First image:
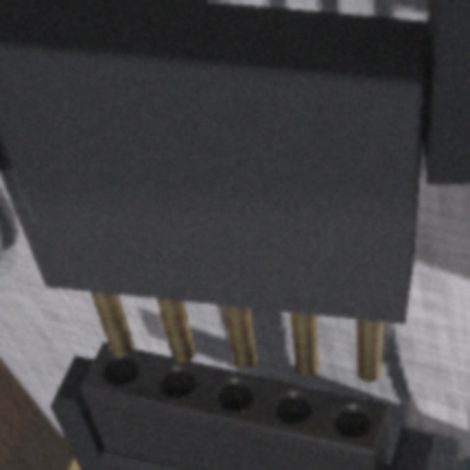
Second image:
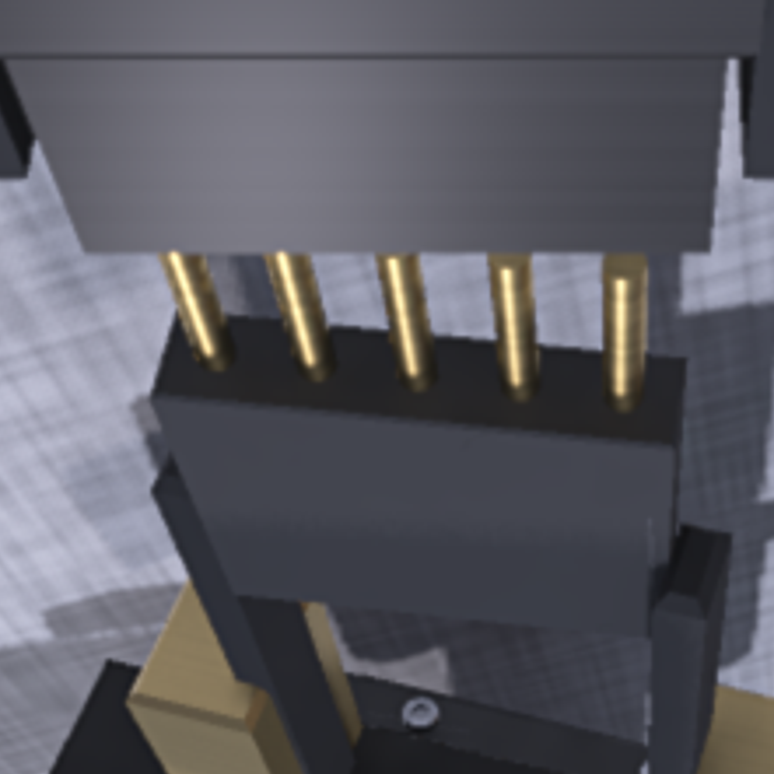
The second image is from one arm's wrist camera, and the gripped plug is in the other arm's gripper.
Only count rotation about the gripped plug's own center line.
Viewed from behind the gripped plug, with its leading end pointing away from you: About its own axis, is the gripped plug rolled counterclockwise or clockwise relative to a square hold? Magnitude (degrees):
9 degrees clockwise
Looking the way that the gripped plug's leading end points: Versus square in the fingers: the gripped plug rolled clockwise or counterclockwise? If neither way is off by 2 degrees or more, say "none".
clockwise
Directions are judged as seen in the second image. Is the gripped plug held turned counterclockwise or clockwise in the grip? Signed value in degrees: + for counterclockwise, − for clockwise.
9
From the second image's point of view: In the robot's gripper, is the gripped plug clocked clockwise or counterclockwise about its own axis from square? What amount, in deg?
9 degrees counterclockwise
